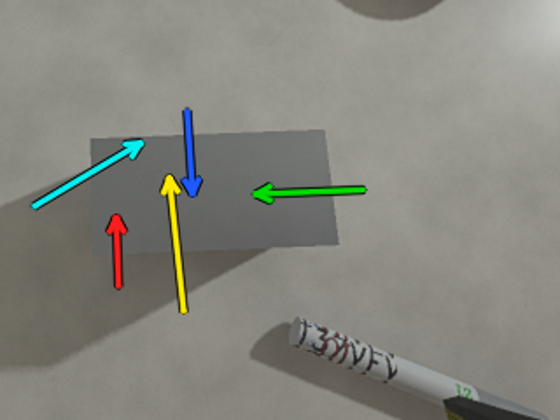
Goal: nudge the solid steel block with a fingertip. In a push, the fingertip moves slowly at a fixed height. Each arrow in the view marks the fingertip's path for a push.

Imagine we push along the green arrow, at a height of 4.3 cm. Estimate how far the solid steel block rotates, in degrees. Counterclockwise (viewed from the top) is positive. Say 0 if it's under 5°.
0
